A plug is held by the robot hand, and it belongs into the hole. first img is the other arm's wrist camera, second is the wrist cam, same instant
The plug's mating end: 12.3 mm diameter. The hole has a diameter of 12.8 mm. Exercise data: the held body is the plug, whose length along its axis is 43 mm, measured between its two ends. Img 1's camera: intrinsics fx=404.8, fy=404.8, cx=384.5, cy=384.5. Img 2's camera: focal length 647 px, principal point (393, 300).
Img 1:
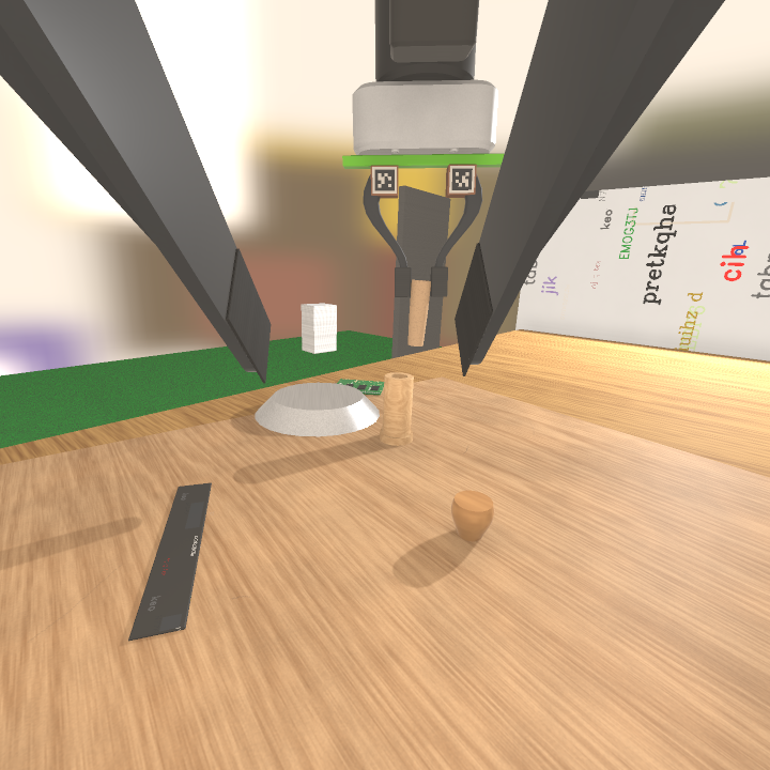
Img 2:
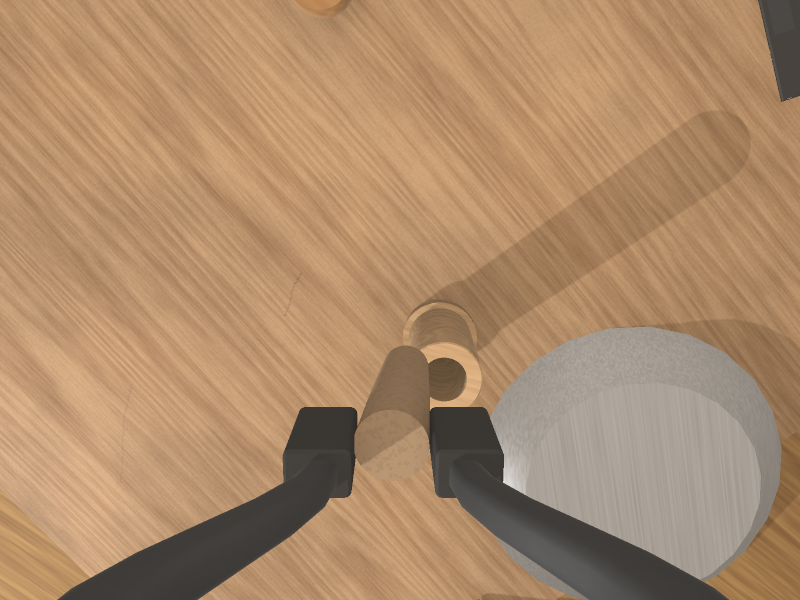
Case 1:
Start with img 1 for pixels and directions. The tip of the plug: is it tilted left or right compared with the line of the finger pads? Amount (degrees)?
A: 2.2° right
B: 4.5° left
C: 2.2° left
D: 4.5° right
B

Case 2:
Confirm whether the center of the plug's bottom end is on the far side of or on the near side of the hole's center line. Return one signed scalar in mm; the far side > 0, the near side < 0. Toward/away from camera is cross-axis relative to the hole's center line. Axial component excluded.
-11

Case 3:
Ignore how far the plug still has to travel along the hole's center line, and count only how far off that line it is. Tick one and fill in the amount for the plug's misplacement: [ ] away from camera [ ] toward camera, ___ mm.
Toward camera, 11 mm

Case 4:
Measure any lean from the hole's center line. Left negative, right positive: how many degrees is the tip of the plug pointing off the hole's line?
-2.0°

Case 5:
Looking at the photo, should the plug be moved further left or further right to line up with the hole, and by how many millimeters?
Further left, 10 mm

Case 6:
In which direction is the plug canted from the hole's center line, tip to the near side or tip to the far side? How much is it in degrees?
0.8° to the near side
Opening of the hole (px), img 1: (399, 376)
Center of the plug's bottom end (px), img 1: (415, 345)
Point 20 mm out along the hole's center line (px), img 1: (400, 349)
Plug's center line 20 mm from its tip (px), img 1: (418, 315)
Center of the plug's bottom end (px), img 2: (406, 367)
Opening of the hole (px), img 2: (444, 379)
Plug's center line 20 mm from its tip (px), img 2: (400, 397)
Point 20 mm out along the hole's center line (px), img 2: (446, 405)
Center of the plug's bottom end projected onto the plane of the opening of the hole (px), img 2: (408, 339)
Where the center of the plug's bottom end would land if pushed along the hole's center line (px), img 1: (413, 380)

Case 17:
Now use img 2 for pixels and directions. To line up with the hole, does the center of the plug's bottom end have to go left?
No

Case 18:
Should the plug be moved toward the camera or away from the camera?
away from the camera

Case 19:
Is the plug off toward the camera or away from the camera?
toward the camera
